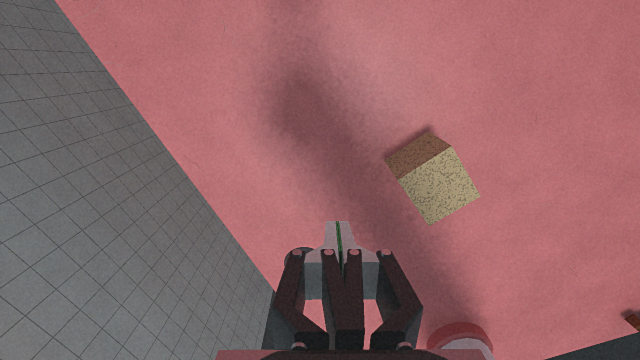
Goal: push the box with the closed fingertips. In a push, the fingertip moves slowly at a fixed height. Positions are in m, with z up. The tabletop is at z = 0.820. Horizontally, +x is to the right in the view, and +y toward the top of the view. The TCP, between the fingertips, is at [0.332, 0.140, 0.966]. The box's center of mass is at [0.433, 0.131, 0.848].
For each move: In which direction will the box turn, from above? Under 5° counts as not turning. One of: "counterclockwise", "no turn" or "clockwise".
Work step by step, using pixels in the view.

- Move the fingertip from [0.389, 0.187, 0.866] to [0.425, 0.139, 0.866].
Center of mass: [428, 177]
Path: [396, 125] to [428, 176]
Looking along the push, its line passes 0.001 m right of the center of mass.
That leaves almost no lever to turn it.
Answer: no turn
